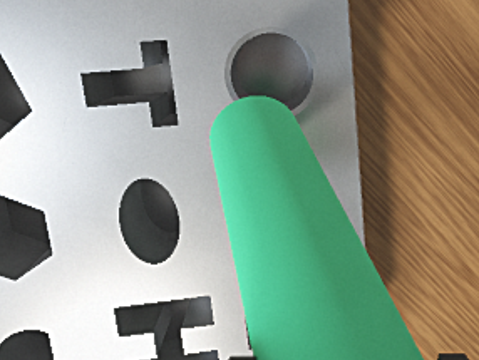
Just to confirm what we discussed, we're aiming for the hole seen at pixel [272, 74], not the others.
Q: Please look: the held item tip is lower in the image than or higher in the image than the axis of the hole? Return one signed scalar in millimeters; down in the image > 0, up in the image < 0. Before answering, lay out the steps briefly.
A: Tip at [254, 136], hole at [272, 74]
Gap along the axis ≈ 17.4 mm
Pushed straight in, it lands at [256, 127]
Its miss has a component of 52.7 px down in the image
Scale that way ≈ 2.72 px/mm
Offset = 52.7 / 2.72 = 19.4 mm
So: 19.4
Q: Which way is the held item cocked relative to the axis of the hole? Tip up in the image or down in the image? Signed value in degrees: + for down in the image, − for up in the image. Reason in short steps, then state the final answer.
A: Tip at [254, 136]
50 mm back along its center line: [286, 224]
If it were straight, that would be at [248, 174]
The difference has a component of 55.1 px down in the image
At about 3.8 px/mm, that's 55.1 / 3.8 = 14.5 mm
Its back end leans asin(14.5 / 50) = 17° that way, so its tip points up in the image
So: -17
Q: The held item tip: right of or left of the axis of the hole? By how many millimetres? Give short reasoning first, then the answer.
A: Tip at [254, 136], hole at [272, 74]
Gap along the axis ≈ 17.4 mm
Pushed straight in, it lands at [256, 127]
Its miss has a component of 17.3 px left
Scale that way ≈ 2.76 px/mm
Offset = 17.3 / 2.76 = 6.3 mm
So: left, 6.3 mm
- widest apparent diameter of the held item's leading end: 89 px
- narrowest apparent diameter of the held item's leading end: 77 px
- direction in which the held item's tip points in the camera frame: [-0.31, -0.46, 0.83]
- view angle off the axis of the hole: 4°
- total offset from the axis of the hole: 20.3 mm
